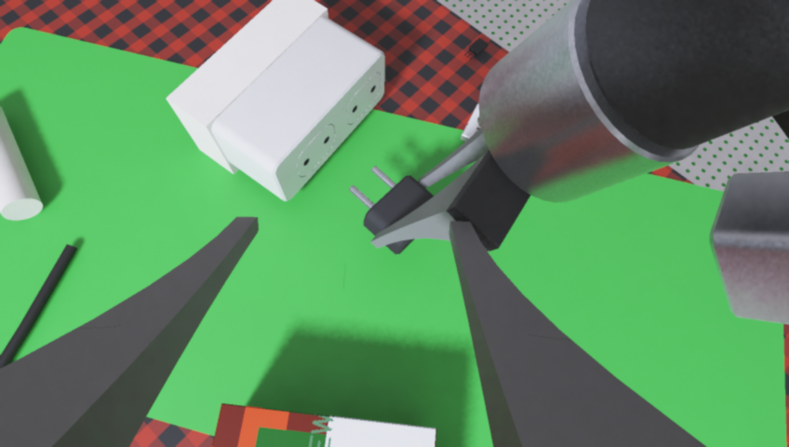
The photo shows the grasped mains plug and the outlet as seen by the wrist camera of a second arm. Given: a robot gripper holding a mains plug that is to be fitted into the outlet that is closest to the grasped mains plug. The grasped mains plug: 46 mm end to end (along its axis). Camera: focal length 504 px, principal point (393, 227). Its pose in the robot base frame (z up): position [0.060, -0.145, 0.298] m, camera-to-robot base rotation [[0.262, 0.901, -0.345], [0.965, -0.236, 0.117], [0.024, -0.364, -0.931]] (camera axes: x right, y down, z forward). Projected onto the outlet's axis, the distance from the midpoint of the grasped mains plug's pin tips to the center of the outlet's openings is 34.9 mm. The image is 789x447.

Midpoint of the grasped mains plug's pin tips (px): (362, 177)
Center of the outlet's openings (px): (316, 150)
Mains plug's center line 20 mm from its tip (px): (387, 200)
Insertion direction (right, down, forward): [-0.81, -0.56, 0.20]
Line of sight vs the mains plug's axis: 76°
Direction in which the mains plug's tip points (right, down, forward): [-0.73, -0.66, 0.14]
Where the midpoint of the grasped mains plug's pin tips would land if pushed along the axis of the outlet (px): (315, 145)
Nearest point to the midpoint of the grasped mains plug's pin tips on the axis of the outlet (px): (362, 182)

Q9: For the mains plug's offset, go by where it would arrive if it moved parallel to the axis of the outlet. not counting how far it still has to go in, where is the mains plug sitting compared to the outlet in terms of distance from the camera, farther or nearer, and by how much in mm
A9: nearer, 5.6 mm

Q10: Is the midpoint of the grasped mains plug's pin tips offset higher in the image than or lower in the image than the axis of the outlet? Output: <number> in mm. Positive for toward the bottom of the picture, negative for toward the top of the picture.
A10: -2.0

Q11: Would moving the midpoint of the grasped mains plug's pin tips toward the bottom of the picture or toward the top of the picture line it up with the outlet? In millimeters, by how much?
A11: 2.0 mm down

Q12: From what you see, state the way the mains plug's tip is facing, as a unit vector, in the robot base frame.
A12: [-0.84, -0.54, 0.10]

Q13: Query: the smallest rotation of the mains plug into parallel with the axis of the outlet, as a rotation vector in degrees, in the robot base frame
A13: [3, -4, 6]

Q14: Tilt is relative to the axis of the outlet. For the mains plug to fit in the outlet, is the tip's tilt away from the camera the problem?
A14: No

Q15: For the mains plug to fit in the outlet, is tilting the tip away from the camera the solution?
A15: Yes

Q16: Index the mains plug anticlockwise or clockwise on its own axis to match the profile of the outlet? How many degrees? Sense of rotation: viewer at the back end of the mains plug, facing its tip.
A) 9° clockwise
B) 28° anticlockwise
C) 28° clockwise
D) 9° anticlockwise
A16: D

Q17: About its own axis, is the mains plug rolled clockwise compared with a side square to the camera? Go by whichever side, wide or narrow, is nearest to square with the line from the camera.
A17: Yes

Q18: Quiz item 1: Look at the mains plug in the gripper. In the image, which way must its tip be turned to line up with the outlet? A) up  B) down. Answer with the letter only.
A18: B

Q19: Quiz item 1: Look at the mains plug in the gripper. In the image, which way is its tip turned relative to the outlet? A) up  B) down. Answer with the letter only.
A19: A
